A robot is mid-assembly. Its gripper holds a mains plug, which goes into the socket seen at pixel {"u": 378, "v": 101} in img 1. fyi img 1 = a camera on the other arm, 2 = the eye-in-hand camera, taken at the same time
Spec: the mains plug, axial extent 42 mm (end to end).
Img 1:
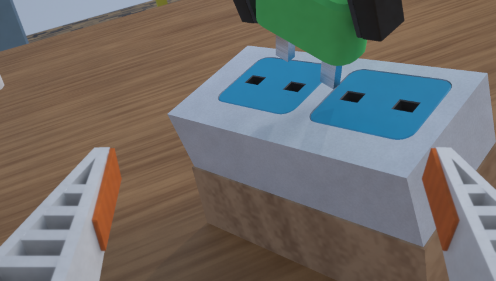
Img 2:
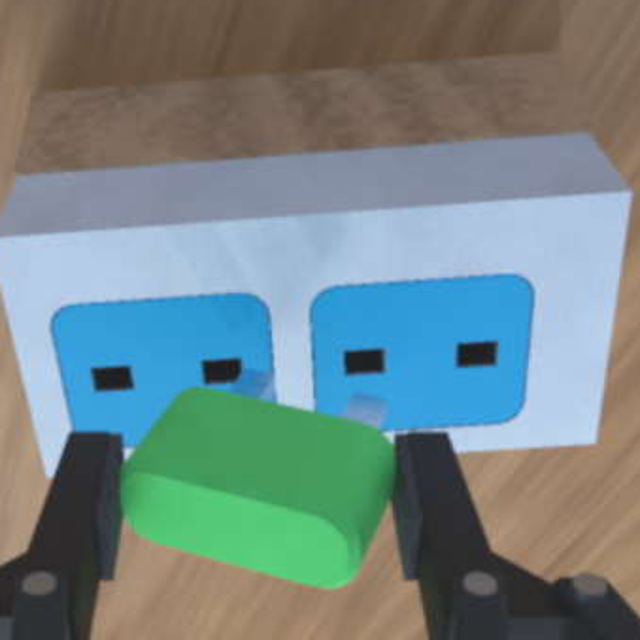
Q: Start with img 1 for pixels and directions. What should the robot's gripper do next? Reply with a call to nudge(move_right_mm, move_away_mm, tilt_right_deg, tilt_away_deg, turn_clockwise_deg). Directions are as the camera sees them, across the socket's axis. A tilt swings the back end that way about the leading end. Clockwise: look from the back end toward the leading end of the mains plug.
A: nudge(21.4, -19.5, -17, 14, -4)
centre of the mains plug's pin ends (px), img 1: (306, 69)
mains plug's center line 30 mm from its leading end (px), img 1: (311, 4)
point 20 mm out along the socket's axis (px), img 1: (365, 52)
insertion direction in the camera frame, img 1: [0.33, 0.77, 0.55]
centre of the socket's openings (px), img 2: (167, 375)
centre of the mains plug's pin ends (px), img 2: (315, 390)
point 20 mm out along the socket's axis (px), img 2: (160, 432)
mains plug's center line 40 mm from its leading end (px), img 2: (234, 522)
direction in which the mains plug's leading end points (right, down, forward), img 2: [0.37, -0.60, 0.71]
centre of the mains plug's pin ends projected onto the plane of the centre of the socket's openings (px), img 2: (313, 364)
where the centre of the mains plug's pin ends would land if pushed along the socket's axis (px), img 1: (313, 90)
